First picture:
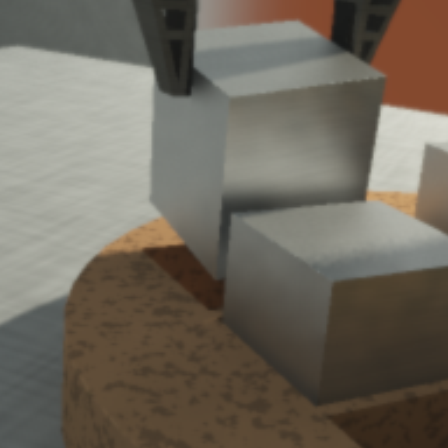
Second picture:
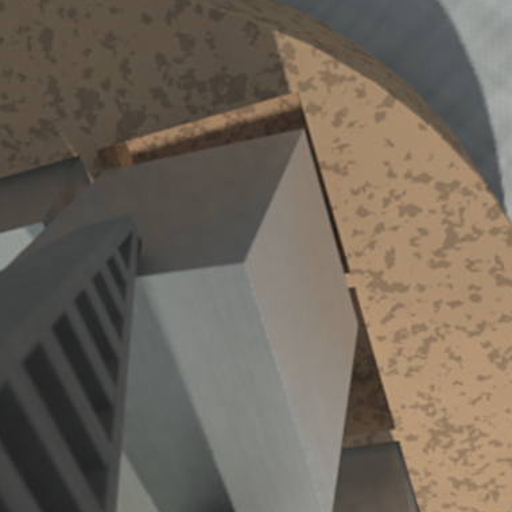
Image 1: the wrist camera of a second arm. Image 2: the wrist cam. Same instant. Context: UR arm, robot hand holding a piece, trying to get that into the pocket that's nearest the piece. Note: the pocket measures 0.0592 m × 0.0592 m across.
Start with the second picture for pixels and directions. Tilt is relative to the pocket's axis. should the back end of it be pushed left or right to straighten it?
right

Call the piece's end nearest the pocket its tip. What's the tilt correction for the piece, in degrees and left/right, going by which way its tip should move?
11.6° left

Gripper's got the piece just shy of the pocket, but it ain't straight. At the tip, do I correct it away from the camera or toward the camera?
Toward

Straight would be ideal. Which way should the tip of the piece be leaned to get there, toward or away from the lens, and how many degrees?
Toward the lens, 1.8°

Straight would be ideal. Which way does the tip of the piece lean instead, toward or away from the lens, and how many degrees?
Away from the lens, 1.8°

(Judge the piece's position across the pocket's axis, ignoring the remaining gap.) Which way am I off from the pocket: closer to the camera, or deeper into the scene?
Deeper into the scene.

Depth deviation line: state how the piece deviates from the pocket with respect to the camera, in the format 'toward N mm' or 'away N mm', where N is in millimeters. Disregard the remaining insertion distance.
away 0.9 mm

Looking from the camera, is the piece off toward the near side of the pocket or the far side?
Far side

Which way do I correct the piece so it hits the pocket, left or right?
left
